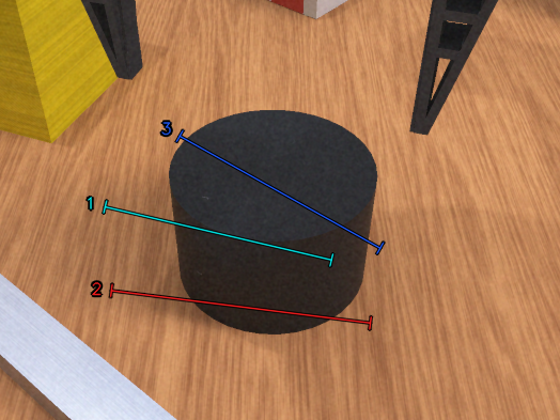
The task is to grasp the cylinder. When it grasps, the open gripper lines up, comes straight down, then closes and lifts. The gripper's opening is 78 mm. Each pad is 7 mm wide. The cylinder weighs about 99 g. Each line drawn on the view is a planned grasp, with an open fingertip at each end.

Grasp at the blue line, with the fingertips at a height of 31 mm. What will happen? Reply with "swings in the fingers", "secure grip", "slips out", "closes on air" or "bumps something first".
secure grip
